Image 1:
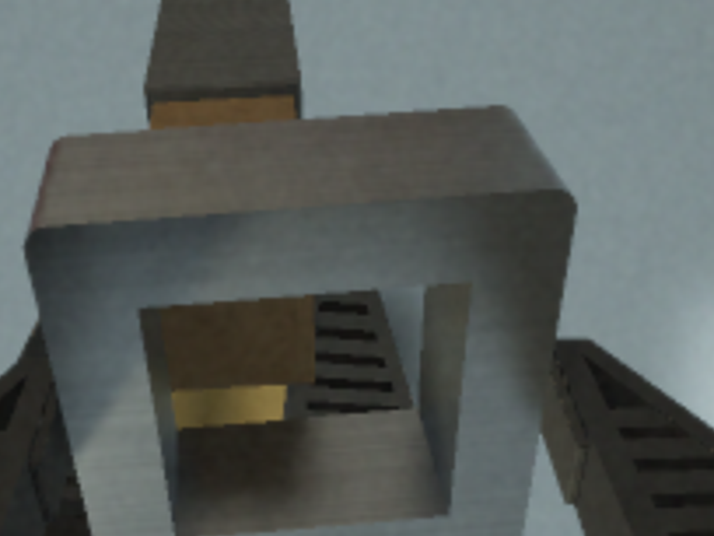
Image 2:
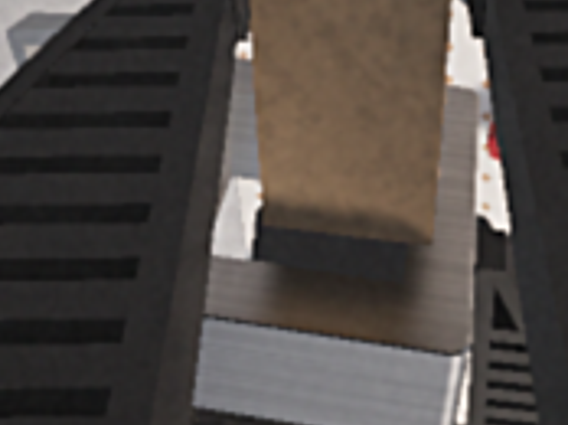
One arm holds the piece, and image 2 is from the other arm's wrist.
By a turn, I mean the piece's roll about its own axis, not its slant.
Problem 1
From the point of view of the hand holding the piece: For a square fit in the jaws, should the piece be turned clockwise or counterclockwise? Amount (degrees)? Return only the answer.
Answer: 0 deg
